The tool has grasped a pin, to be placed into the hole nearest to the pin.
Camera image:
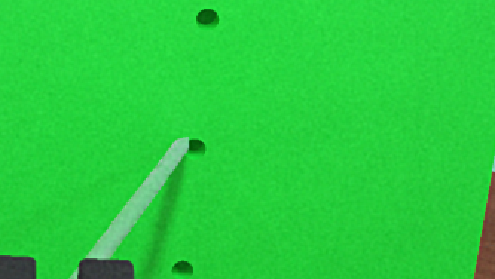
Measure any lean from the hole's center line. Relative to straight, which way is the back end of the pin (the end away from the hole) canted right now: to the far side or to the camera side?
Camera side

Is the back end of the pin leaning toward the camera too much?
Yes

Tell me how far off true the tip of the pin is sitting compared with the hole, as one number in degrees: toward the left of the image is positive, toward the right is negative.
-18°

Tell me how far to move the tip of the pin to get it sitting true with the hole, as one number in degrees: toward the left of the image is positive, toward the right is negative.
18°

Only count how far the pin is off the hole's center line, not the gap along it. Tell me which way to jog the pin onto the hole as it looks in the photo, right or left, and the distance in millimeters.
Right, 1.0 millimeters

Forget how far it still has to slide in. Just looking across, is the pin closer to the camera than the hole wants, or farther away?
closer

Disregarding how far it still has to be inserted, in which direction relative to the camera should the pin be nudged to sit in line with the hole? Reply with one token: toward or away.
away

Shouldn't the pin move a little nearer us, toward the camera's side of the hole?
No
